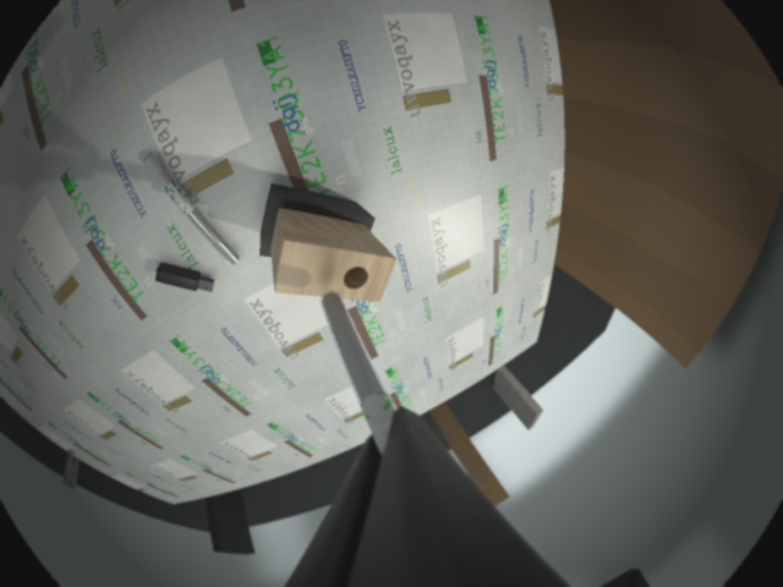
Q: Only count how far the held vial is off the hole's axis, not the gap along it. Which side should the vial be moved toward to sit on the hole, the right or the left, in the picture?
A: right
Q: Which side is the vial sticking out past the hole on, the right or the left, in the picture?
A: left
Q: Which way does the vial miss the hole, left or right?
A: left
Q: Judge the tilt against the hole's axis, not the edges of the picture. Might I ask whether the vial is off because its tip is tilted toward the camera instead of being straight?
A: Yes
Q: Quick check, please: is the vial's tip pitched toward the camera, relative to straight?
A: Yes
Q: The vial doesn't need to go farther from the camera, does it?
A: Yes, it does.
